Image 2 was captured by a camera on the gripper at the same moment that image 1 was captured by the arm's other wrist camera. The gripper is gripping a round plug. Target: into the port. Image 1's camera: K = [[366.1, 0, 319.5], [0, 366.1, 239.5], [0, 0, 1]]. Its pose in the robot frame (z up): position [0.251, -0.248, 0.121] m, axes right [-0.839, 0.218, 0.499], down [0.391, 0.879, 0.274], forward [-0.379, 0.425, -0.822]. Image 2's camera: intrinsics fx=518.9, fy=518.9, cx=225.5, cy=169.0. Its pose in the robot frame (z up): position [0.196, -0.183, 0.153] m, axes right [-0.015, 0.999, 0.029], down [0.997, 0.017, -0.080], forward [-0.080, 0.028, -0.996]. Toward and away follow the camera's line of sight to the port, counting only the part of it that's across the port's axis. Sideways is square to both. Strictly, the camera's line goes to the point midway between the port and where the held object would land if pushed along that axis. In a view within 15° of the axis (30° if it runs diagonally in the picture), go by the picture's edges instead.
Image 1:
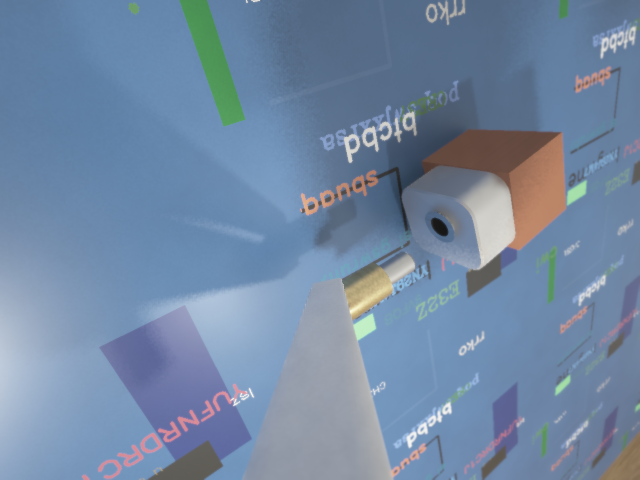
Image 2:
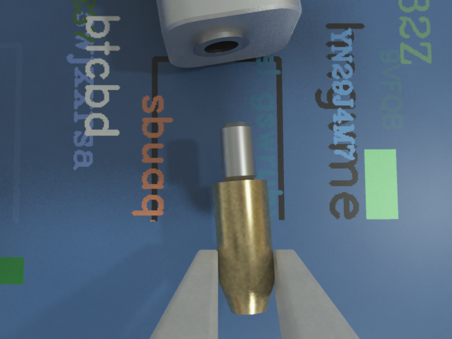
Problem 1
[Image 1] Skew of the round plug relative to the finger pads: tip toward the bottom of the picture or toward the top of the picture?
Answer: up
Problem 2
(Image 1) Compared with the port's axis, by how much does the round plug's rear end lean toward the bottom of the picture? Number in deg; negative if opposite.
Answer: -4
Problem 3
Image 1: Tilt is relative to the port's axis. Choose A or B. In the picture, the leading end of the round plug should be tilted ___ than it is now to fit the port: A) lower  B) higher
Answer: B
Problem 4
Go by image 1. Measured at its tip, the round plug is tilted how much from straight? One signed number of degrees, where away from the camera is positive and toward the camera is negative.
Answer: +4°
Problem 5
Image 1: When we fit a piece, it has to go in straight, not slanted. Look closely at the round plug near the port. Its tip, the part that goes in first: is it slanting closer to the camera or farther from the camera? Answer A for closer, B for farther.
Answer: B
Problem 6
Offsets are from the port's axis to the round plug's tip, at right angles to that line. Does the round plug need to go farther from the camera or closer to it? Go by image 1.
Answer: Farther from the camera, by 3.0 mm.
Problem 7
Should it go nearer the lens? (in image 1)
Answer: No
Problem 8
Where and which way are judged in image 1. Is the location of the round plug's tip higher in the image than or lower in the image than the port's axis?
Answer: lower
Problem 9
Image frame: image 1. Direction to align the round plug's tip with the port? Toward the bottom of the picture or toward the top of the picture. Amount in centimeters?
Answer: 0.26 cm up
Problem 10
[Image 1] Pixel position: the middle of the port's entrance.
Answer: (439, 227)
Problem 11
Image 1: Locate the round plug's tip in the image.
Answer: (409, 259)
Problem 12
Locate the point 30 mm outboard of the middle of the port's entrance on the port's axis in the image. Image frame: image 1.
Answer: (383, 270)
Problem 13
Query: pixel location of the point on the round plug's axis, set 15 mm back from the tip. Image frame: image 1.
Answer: (377, 280)
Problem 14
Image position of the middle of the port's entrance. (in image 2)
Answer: (221, 46)
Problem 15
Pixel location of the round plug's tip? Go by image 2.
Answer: (235, 124)
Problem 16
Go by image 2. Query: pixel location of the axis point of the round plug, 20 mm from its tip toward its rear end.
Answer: (241, 207)
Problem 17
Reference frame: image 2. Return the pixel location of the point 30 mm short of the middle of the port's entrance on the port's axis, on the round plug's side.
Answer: (241, 164)
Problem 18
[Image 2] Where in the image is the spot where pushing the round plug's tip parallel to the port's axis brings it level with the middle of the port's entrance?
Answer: (221, 41)
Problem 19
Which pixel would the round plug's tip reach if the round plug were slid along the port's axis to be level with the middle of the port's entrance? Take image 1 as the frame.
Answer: (447, 229)
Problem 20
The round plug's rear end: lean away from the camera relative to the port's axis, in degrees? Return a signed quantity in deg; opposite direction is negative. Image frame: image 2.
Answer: 0
